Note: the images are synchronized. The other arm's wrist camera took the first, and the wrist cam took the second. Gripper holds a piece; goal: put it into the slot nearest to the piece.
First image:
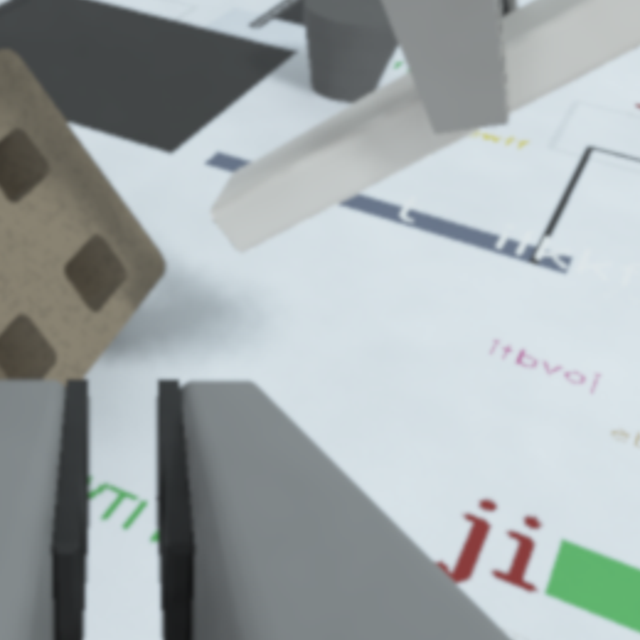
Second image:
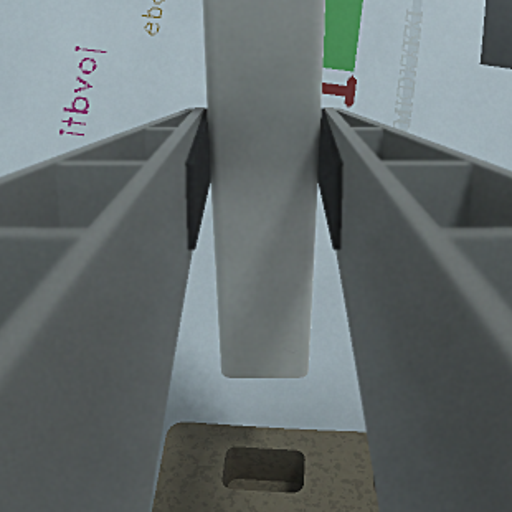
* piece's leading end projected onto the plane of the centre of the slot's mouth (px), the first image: (105, 285)
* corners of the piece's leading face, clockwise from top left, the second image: (224, 340), (304, 340), (306, 377), (223, 377)

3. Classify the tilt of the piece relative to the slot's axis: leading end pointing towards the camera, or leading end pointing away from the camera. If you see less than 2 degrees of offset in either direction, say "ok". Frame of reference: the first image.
ok

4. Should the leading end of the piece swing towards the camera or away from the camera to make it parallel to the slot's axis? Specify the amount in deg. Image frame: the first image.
0.0 degrees

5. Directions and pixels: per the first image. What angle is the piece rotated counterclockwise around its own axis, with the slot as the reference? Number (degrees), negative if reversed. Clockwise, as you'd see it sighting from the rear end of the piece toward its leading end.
4.4

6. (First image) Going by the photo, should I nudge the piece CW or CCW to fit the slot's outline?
Nudge it 4.4° CW.

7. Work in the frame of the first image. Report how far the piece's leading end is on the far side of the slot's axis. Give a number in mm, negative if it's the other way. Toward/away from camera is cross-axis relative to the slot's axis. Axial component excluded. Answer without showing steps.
1
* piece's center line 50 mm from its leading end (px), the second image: (264, 162)
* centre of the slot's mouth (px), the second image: (264, 469)

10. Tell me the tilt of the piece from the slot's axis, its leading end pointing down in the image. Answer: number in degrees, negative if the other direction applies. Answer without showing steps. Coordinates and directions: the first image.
0.0
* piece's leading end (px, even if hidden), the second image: (264, 358)
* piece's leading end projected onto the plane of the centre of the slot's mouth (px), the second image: (265, 457)
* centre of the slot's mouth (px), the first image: (96, 272)
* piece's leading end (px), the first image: (236, 213)

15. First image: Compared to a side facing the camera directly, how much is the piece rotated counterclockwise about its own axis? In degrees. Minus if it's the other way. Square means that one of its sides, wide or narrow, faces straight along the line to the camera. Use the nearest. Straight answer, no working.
17.2
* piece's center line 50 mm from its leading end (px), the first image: (459, 91)
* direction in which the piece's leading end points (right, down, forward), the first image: [-0.71, 0.40, 0.58]
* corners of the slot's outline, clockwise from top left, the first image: (97, 229), (130, 274), (94, 317), (59, 270)

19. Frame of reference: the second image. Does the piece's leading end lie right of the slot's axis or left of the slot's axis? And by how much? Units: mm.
0 mm
